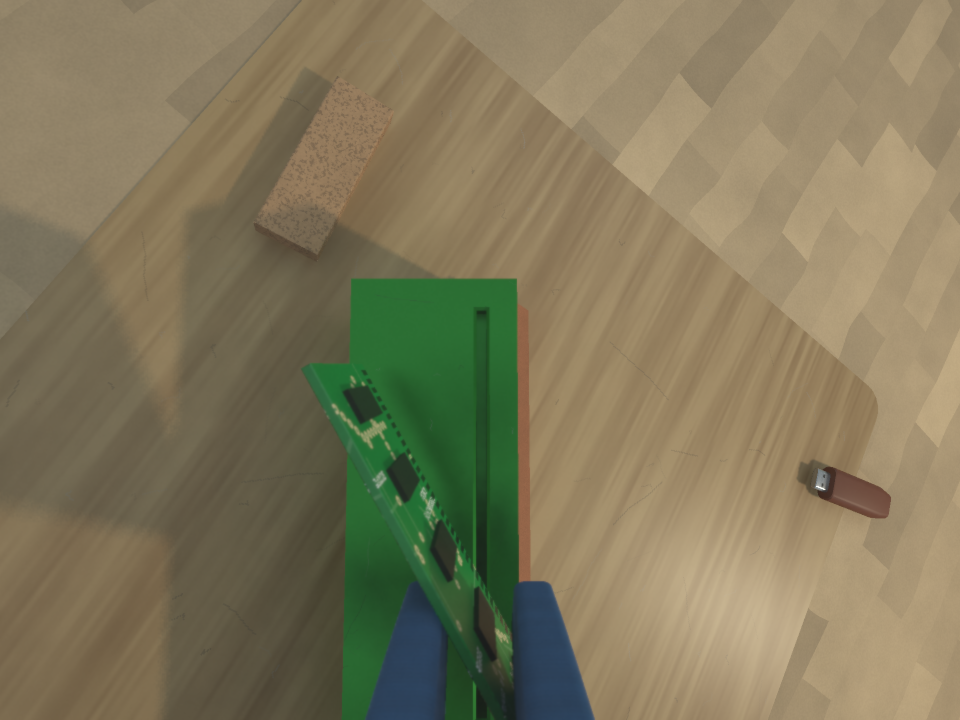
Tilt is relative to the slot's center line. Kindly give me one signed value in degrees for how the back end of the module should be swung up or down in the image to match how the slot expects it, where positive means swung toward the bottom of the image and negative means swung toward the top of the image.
-4°
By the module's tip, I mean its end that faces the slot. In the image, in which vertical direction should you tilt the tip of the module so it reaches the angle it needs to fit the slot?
Down
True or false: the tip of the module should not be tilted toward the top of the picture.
True
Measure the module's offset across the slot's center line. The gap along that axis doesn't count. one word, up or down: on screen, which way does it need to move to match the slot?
up
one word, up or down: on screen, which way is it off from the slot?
down
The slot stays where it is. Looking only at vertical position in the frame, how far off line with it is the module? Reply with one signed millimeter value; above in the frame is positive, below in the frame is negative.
-8 mm
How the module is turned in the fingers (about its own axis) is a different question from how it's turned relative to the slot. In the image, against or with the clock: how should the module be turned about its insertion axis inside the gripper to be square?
with the clock
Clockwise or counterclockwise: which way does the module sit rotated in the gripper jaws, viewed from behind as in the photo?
Counterclockwise
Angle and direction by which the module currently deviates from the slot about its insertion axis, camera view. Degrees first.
29° counterclockwise
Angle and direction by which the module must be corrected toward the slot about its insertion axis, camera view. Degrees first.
29° clockwise
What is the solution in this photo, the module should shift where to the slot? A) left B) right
B
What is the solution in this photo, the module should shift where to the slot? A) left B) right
B
